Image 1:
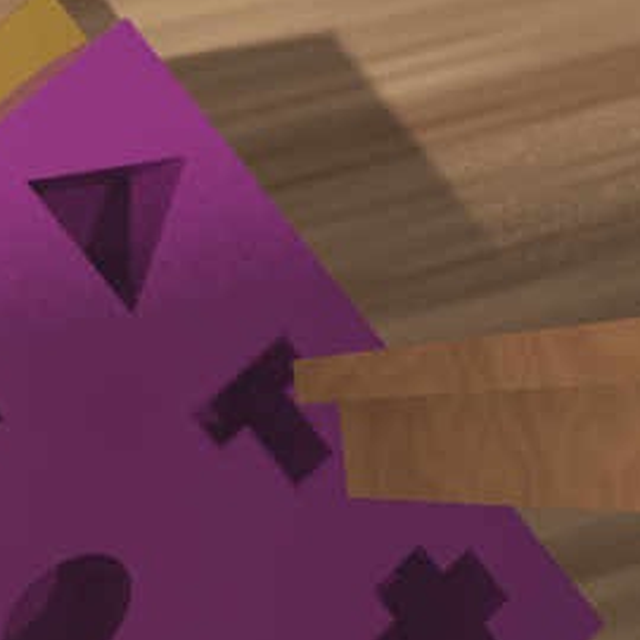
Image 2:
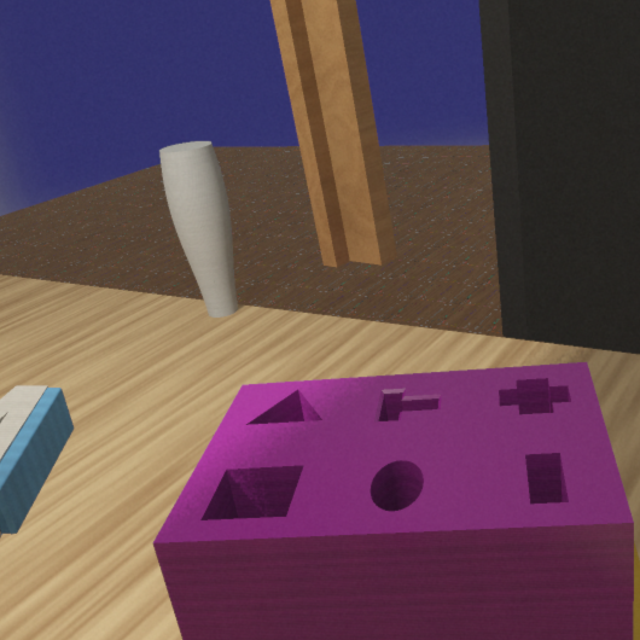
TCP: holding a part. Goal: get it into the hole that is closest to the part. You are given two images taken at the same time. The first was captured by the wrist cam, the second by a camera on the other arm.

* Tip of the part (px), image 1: (366, 424)
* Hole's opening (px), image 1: (280, 422)
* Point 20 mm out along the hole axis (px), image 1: (342, 424)
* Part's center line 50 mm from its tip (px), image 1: (599, 415)
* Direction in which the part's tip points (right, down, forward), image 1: [-0.24, 0.07, 0.97]
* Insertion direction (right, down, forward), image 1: [-0.26, 0.04, 0.97]
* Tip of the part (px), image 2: (366, 258)
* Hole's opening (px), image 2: (409, 403)
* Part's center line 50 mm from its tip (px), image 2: (327, 40)
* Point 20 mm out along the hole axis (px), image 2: (400, 336)
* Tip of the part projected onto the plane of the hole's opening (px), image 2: (388, 414)
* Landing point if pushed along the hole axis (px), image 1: (224, 420)

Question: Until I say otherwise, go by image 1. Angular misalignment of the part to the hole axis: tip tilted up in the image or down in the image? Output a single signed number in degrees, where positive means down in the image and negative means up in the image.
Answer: 1

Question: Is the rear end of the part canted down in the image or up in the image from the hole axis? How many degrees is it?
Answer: Up, 1°

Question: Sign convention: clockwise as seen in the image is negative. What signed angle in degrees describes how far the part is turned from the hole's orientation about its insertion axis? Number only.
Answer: -35

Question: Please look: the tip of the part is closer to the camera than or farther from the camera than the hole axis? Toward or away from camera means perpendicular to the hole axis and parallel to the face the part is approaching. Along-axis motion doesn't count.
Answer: Closer

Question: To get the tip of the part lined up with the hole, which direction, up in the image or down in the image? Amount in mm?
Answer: 0 mm

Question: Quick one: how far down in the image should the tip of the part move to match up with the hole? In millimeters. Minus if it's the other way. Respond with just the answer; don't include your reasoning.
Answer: 0

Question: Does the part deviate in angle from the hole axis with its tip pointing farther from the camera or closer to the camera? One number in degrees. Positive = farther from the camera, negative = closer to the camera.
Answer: 1
